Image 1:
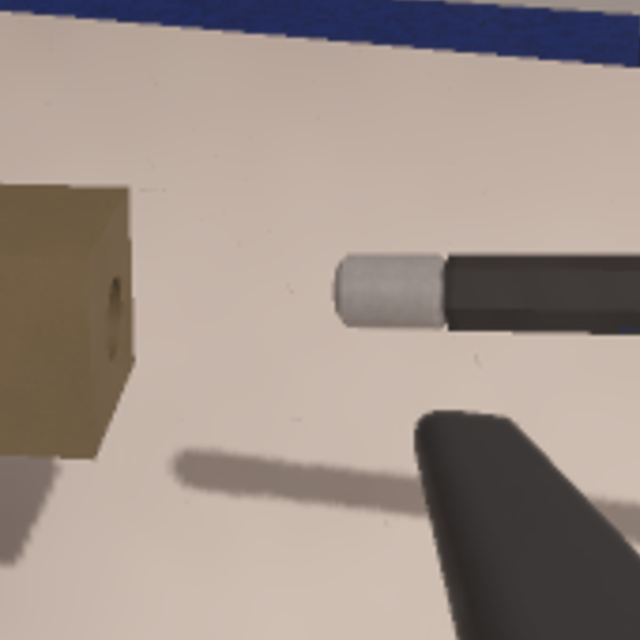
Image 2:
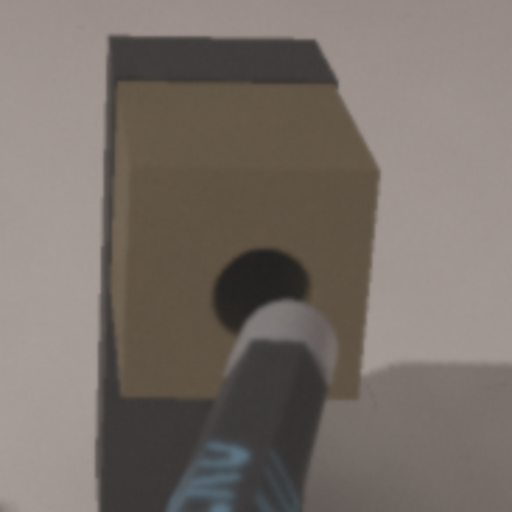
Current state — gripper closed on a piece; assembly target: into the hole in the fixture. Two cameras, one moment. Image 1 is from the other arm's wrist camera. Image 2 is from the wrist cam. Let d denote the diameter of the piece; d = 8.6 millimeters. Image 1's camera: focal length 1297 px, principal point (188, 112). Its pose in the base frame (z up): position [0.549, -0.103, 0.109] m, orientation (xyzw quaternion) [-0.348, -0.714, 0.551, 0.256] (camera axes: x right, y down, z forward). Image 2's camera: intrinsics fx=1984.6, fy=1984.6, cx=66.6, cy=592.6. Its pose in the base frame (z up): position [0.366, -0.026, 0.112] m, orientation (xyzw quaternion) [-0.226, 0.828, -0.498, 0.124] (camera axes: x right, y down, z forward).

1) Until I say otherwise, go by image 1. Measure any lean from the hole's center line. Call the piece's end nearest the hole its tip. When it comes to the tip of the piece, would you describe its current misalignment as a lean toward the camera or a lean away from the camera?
Away
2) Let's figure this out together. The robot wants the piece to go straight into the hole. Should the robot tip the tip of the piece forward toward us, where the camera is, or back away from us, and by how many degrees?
Forward toward us, 13 degrees.
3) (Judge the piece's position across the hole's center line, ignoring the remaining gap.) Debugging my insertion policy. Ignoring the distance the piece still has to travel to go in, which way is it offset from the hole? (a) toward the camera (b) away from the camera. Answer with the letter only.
a
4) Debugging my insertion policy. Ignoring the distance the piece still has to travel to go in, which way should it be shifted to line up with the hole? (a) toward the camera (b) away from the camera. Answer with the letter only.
b
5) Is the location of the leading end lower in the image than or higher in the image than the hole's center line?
Higher
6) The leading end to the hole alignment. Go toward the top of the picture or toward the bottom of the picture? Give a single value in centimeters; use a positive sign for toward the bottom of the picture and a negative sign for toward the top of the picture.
0.44
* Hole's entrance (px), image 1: (116, 318)
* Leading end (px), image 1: (340, 290)
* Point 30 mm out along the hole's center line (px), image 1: (366, 329)
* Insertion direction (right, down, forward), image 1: [-0.99, -0.02, 0.14]
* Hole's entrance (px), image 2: (263, 297)
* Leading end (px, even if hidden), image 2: (288, 346)
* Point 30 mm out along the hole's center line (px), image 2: (297, 414)
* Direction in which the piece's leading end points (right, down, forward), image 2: [0.19, -0.36, 0.91]
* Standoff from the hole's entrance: 2.70 cm
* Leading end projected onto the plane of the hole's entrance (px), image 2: (258, 248)
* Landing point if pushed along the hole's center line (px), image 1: (113, 281)
